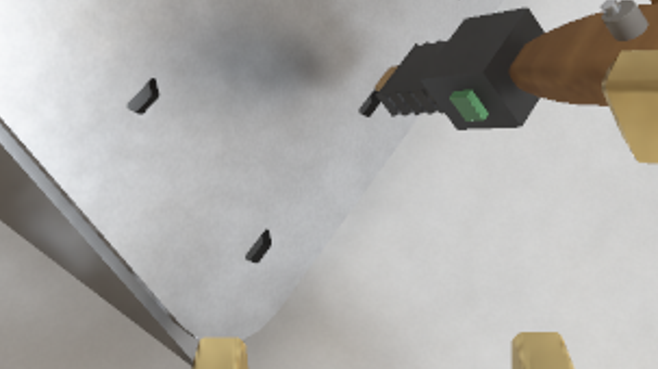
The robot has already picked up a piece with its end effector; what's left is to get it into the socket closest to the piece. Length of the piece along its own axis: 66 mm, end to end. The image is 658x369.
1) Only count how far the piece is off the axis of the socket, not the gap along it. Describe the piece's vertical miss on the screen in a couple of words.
Too far up
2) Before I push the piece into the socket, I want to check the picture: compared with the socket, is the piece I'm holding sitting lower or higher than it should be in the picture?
higher
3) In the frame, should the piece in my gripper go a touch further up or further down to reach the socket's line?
down
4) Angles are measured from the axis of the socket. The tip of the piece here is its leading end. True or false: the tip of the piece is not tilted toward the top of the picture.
True
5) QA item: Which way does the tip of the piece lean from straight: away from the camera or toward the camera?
The tip leans 5.8° away from the camera.
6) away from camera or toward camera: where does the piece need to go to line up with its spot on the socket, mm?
away from camera, 5.7 mm
